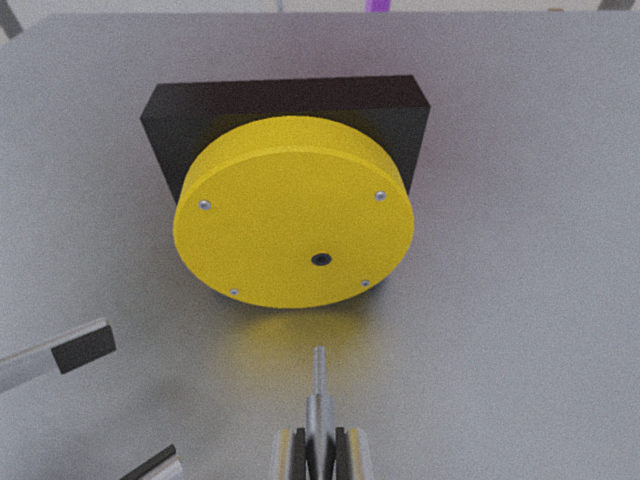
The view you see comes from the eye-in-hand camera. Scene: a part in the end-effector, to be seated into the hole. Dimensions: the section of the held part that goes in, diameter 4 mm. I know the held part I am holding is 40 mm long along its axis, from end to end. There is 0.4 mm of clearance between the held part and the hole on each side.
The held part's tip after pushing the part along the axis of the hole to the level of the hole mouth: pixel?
(311, 245)

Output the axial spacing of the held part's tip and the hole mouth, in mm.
47 mm

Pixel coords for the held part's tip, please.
(319, 347)

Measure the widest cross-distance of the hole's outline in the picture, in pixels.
10 px

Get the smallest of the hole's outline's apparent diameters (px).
6 px

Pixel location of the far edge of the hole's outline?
(321, 262)

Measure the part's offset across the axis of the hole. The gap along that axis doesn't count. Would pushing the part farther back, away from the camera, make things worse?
No

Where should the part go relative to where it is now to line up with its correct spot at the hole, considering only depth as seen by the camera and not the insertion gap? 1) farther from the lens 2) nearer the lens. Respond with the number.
1

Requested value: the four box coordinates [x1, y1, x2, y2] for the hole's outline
[316, 256, 326, 262]

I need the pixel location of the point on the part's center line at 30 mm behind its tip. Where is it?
(320, 442)

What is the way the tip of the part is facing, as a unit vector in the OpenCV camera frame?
[-0.01, -0.69, 0.73]

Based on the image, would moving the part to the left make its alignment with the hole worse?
Yes

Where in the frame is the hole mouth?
(321, 259)

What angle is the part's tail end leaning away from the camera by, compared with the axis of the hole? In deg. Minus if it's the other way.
-5

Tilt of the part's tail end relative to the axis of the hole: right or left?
left

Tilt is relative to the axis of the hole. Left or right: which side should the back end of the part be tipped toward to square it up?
Right
